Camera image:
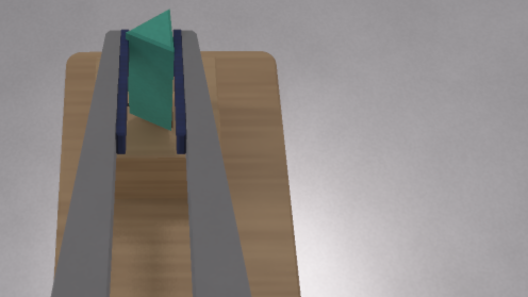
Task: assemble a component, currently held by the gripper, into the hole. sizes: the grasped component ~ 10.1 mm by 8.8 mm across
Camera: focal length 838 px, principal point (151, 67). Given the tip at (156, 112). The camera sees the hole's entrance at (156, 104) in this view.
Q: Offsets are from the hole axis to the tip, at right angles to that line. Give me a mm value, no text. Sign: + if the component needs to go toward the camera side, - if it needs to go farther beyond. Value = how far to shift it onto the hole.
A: -3.2
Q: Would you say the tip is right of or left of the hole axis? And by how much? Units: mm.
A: Left, 0.1 mm
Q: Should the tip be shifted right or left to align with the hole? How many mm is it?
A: Right, 0.1 mm
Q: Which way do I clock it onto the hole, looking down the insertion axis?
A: Clockwise
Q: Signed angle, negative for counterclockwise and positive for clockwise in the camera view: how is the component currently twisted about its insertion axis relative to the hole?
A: -3°
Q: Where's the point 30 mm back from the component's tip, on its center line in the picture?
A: (156, 35)
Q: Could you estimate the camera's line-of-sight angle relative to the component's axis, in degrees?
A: 29°
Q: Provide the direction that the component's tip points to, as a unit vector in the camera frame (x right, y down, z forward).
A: [0.00, 0.54, 0.84]
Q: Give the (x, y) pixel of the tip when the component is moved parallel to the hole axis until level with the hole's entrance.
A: (156, 117)
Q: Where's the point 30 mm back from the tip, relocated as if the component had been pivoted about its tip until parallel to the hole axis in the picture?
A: (156, 34)
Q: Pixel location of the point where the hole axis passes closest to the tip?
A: (156, 100)
